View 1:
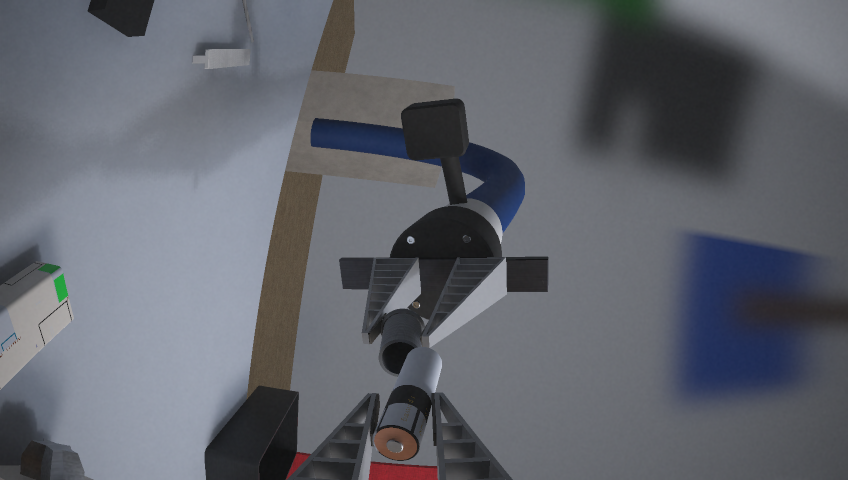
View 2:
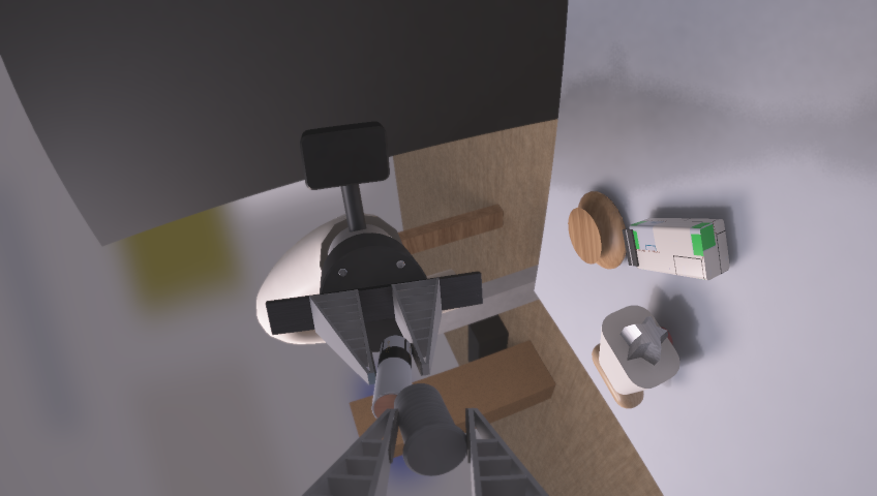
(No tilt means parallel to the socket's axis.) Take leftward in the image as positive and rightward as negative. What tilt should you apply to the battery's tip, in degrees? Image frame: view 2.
-10°

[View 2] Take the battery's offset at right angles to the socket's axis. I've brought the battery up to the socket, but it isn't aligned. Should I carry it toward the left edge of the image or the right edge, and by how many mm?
The right edge, 9 mm
